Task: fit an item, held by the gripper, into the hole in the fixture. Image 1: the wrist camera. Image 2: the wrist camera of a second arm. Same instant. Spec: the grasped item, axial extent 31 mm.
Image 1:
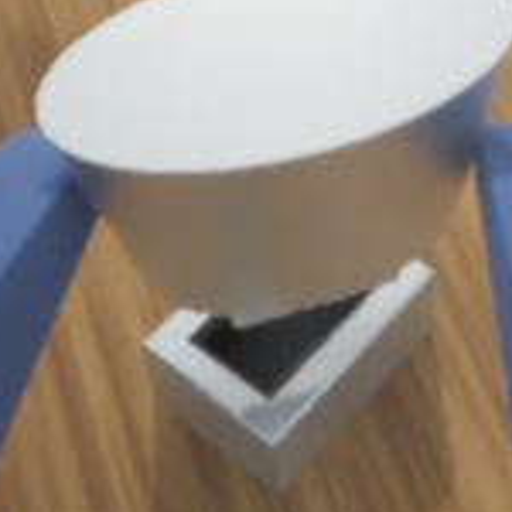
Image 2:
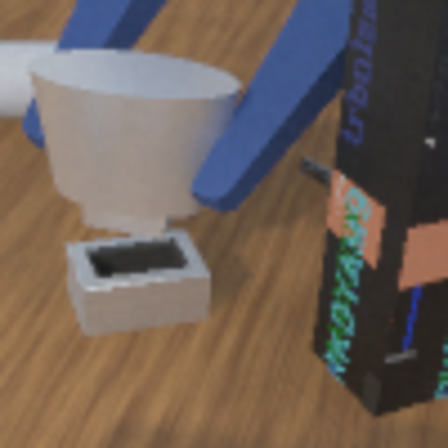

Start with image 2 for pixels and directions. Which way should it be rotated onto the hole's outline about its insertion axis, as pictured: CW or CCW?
CCW

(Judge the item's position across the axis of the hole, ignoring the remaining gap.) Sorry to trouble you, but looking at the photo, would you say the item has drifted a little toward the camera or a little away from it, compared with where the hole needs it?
away

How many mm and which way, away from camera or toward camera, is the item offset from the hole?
1.5 mm away from the camera.

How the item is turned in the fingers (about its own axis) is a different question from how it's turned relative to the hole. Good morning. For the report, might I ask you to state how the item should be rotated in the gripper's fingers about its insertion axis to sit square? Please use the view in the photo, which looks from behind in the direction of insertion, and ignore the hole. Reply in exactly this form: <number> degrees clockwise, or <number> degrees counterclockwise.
18.4 degrees clockwise

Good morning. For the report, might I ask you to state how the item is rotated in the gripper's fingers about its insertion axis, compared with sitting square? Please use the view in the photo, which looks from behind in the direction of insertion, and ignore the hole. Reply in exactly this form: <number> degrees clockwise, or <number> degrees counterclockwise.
18.4 degrees counterclockwise

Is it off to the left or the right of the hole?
left
